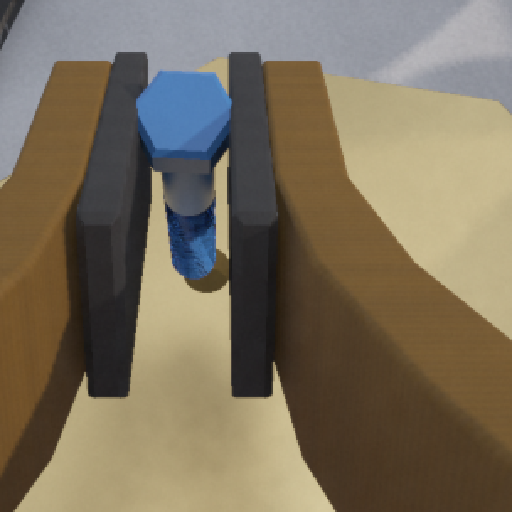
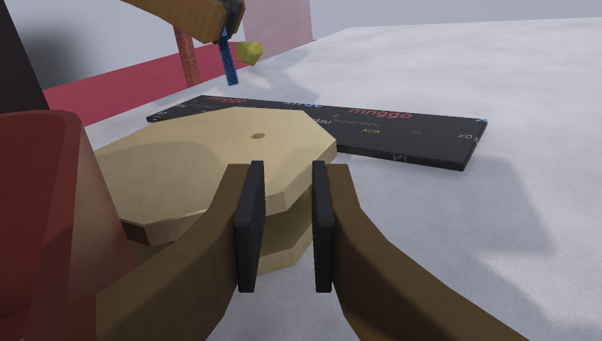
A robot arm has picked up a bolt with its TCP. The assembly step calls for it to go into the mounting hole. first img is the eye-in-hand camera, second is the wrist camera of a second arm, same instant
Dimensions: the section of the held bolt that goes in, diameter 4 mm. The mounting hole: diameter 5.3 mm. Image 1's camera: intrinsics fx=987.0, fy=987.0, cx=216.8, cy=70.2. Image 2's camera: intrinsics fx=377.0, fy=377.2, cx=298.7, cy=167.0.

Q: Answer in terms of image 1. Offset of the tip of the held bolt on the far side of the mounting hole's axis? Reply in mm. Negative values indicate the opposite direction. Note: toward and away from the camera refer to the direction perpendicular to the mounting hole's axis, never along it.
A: -6
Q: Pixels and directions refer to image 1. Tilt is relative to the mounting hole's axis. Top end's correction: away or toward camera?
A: away
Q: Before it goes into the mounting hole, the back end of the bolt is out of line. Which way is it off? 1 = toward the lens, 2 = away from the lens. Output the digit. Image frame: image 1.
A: 1
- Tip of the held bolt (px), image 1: [193, 258]
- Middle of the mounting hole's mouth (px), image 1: [206, 269]
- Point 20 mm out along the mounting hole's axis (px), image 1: [204, 186]
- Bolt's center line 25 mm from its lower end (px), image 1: [185, 138]
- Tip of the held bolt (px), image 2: [233, 84]
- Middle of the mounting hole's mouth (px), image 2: [258, 136]
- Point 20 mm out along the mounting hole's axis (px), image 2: [248, 79]
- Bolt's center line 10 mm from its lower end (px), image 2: [225, 54]
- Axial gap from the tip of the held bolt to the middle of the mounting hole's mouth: 18 mm
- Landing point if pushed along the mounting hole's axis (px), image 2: [243, 134]
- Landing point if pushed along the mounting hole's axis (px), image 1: [197, 326]
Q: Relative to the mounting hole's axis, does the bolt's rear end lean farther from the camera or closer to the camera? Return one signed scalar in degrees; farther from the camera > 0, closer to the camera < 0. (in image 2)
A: 2
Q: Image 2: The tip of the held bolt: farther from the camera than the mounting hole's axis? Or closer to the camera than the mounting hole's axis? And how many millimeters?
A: Farther, 4 mm
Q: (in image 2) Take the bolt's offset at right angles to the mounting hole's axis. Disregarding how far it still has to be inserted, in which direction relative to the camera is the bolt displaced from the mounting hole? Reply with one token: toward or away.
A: away
